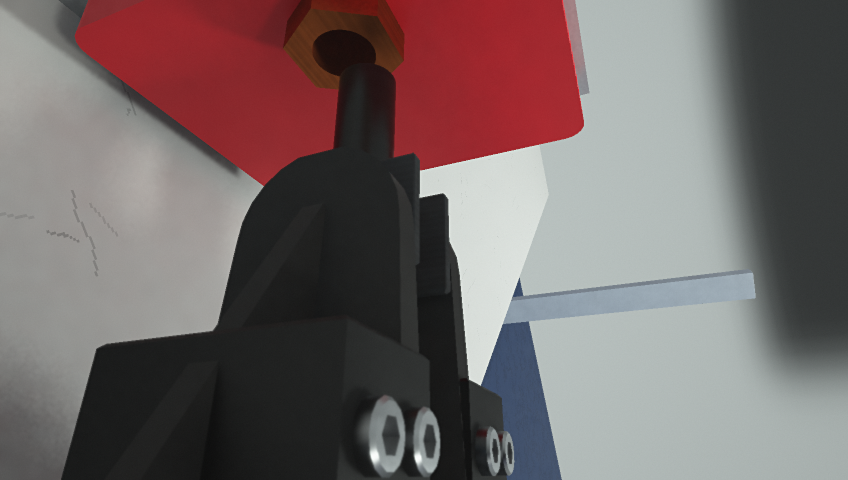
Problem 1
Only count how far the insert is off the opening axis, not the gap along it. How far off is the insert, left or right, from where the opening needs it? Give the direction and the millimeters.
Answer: 4.1 mm right
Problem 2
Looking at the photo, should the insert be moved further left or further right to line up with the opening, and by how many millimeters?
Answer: Further left, 4.1 mm
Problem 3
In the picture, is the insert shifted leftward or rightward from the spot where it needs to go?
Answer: It's shifted rightward.
